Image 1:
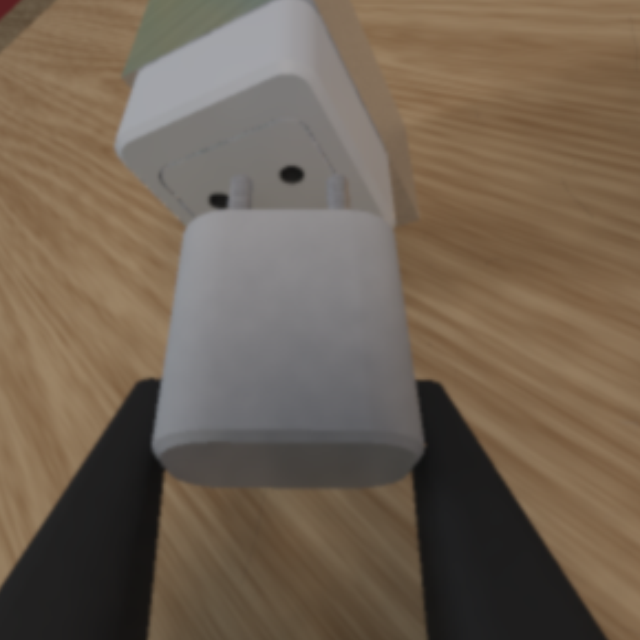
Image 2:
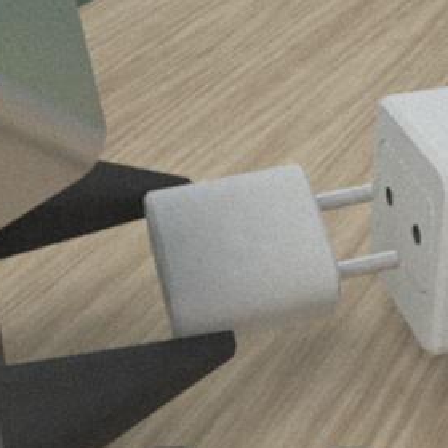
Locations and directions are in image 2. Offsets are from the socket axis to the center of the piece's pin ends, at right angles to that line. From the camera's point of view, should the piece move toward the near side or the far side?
Toward the far side.
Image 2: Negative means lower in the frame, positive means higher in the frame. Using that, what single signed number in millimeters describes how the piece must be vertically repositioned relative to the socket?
+1.7 mm
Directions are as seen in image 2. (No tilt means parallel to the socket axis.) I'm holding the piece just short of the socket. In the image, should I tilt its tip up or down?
Down
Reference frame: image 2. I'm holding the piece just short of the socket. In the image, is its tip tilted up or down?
Up
